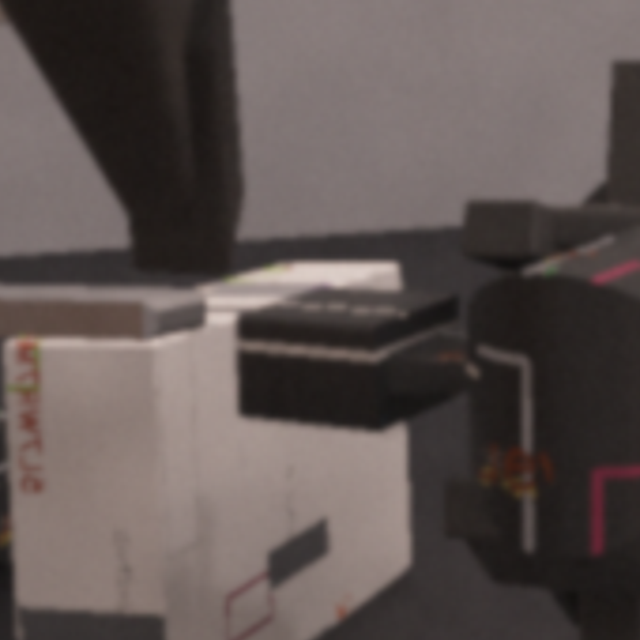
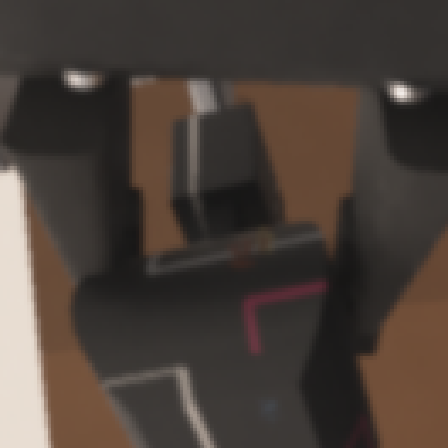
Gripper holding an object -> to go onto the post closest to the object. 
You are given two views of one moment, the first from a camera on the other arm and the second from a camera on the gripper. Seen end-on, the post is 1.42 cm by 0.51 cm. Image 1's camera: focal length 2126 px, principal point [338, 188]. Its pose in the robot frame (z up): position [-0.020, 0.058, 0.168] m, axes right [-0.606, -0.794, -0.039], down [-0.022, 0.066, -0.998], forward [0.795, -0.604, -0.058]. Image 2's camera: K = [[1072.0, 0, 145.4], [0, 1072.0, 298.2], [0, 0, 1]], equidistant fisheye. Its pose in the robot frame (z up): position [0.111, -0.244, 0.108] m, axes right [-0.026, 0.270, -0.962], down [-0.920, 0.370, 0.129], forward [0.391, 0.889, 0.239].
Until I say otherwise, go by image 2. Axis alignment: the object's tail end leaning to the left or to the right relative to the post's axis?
Right
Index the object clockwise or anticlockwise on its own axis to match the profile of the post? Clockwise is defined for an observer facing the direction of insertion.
Clockwise
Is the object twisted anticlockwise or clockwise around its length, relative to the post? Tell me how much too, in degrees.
3.3 degrees anticlockwise
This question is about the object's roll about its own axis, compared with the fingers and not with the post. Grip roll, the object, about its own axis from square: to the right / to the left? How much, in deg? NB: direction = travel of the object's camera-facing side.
17.1 degrees left
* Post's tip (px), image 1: [182, 315]
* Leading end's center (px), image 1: [282, 349]
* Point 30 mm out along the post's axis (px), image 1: [385, 321]
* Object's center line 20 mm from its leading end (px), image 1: [422, 362]
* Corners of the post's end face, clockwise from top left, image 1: [156, 311], [207, 300], [207, 319], [157, 331]
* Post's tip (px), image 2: [208, 108]
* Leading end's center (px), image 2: [230, 164]
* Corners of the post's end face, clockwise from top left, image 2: [193, 81], [208, 79], [223, 133], [209, 136]
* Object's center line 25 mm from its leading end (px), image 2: [234, 271]
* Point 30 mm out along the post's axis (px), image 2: [201, 222]
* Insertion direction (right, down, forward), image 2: [0.08, -0.70, 0.71]
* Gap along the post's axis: 15.6 mm
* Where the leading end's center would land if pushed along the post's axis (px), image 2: [232, 109]
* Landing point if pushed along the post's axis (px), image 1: [179, 345]
